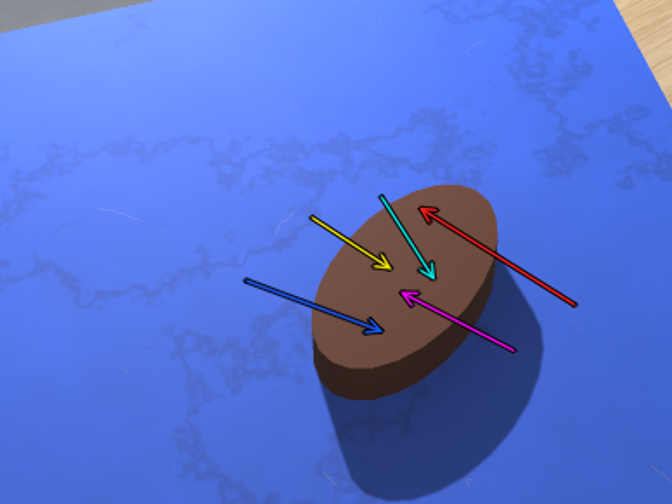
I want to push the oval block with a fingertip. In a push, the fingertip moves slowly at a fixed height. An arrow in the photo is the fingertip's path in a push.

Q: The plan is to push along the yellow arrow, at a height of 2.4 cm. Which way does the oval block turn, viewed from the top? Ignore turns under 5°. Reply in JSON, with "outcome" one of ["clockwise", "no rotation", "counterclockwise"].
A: {"outcome": "no rotation"}
